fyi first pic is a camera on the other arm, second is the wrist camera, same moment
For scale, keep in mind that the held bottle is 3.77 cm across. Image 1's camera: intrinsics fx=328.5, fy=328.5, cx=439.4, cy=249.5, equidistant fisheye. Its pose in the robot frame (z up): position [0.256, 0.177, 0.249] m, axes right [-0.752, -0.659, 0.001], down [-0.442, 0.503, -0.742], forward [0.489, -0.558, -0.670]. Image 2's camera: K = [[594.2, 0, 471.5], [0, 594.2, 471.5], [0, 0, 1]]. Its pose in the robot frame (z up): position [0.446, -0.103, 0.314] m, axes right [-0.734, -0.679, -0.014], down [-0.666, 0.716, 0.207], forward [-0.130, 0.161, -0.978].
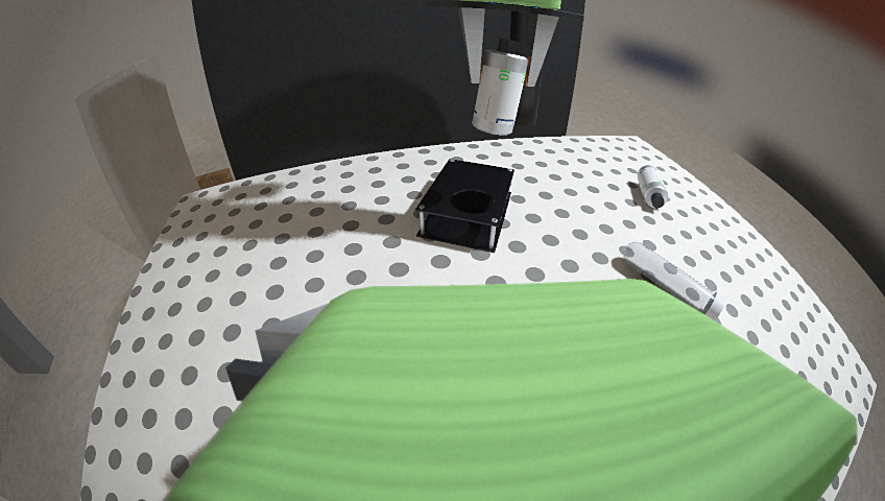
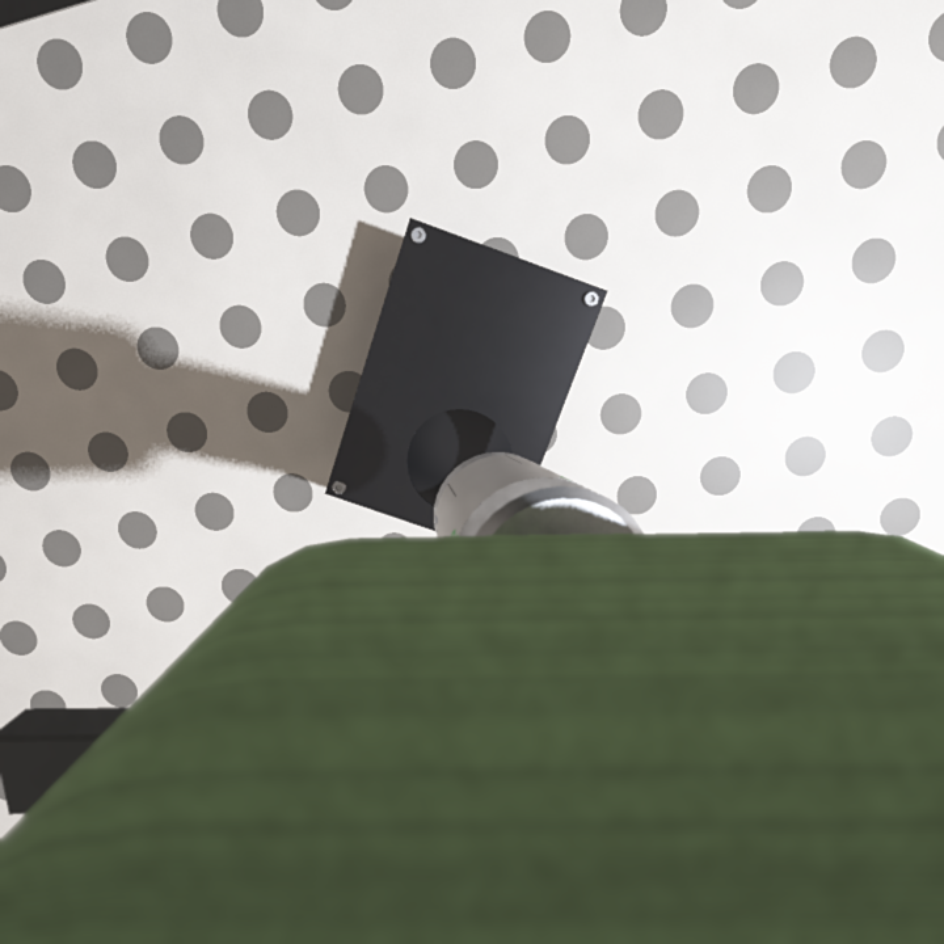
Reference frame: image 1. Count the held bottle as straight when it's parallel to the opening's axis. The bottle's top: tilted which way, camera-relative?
Away from the camera.
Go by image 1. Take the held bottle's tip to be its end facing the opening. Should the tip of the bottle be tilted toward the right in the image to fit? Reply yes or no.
yes
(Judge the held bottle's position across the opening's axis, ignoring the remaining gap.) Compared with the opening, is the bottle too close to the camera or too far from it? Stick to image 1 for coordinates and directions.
Too far
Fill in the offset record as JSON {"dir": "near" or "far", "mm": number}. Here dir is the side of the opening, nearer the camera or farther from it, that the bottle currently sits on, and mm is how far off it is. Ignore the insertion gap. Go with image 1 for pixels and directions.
{"dir": "far", "mm": 2}
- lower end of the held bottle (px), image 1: [491, 129]
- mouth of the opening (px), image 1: [472, 200]
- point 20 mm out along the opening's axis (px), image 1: [473, 184]
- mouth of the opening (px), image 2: [459, 462]
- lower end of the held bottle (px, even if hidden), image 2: [495, 513]
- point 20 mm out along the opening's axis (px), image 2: [458, 471]
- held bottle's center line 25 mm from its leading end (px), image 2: [511, 531]
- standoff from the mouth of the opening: 81 mm
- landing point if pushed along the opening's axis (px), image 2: [490, 462]
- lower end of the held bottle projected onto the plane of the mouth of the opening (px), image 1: [485, 200]
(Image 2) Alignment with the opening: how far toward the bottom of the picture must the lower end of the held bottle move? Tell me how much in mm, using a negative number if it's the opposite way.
0
